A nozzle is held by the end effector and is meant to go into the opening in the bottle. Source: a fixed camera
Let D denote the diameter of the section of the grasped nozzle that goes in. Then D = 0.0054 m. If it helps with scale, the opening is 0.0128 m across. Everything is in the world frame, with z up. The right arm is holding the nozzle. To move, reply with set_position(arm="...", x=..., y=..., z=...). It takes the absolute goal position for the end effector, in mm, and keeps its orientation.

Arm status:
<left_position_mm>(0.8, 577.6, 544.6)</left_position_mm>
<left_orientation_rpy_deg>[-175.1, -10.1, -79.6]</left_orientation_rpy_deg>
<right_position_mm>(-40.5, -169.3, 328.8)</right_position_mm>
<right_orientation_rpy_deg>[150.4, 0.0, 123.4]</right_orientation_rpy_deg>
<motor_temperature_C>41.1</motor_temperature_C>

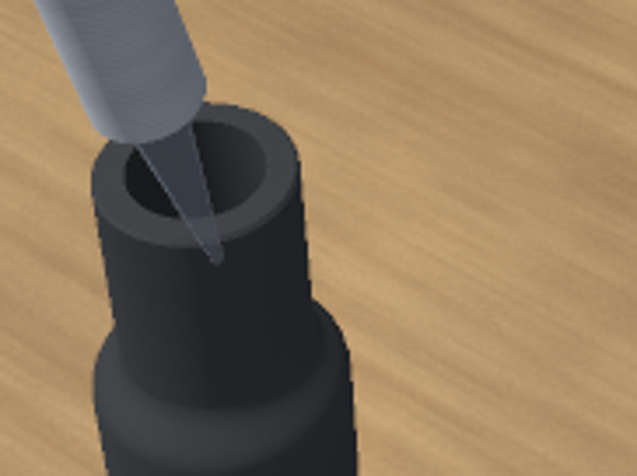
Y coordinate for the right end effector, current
-169.3 mm
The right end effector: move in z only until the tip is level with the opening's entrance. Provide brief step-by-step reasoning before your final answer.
Now at (-40.5, -169.3, 328.8)
Move by (0.0, 0.0, -0.3)
x: -40.5 + 0.0 = -40.5
y: -169.3 + 0.0 = -169.3
z: 328.8 - 0.3 = 328.5
=> set_position(arm="right", x=-40.5, y=-169.3, z=328.5)
